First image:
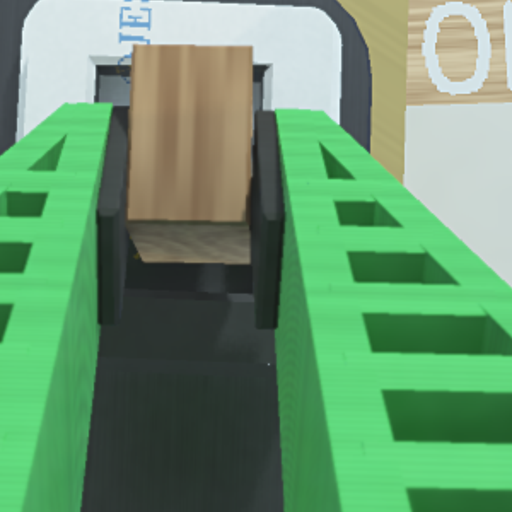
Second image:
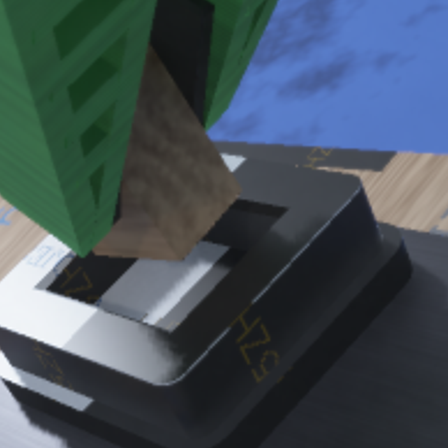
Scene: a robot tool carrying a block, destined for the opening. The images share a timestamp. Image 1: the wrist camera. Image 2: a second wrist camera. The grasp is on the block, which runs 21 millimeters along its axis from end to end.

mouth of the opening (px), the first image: (175, 177)
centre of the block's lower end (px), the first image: (198, 184)
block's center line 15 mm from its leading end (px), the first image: (192, 148)
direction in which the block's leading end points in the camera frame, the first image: [0.03, 0.24, 0.97]
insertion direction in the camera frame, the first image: [-0.02, 0.10, 0.99]
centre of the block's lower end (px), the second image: (167, 226)
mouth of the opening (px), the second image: (154, 250)
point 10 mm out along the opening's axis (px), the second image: (117, 181)
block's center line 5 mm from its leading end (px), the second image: (144, 192)
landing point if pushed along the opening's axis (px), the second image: (173, 236)
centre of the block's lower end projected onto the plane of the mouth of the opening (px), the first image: (198, 185)
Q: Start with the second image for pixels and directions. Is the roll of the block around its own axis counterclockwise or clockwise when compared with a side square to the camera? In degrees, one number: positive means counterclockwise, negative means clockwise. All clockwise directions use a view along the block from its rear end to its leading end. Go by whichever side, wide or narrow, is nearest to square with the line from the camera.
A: 28
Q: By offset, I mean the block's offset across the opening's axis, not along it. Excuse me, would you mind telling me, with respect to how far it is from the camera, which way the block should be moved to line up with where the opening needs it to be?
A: Nearer the camera
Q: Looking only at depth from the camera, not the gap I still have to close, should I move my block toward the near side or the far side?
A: Toward the near side.
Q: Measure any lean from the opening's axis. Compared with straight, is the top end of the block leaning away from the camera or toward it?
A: Away
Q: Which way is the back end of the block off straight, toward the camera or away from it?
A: Away from the camera, by 6°.
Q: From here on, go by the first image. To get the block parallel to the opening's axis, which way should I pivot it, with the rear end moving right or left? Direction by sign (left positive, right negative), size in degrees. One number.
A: -3
